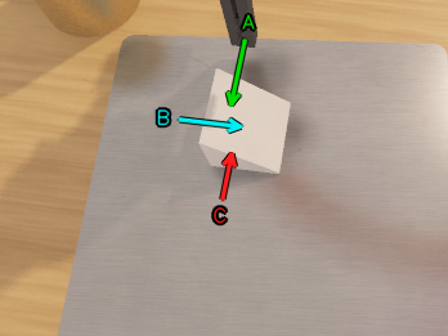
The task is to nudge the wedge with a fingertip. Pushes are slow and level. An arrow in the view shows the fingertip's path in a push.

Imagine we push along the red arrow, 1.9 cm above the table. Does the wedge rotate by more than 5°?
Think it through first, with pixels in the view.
The push goes from (222, 198) to (231, 154).
In the view, it goes mostly up.
The center of mass is at (239, 125). Projected to the push's height, it's at (238, 121).
The push's line passes through the center of mass.
Pushing up, through the center of mass, slides it with almost no turn.
Answer: No.
